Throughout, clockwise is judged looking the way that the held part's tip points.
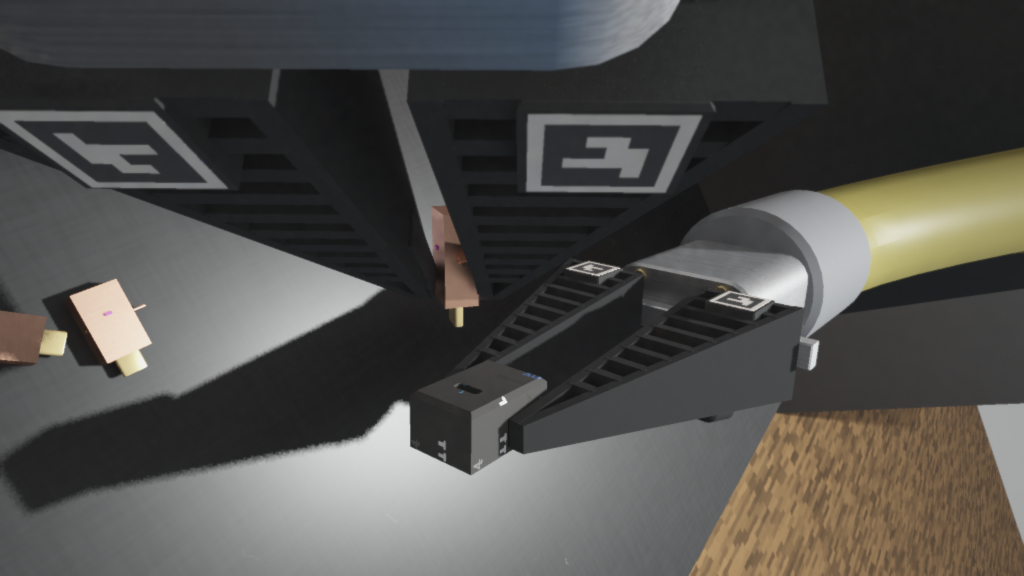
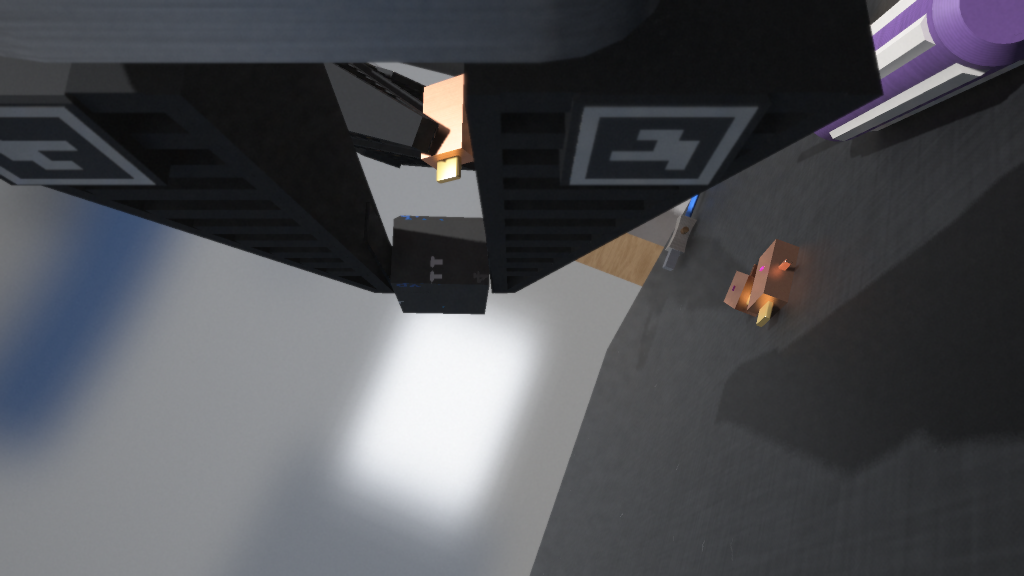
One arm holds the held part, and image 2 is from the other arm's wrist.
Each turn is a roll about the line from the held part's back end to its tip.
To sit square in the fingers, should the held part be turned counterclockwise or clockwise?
Clockwise

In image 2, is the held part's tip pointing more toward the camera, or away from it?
Toward
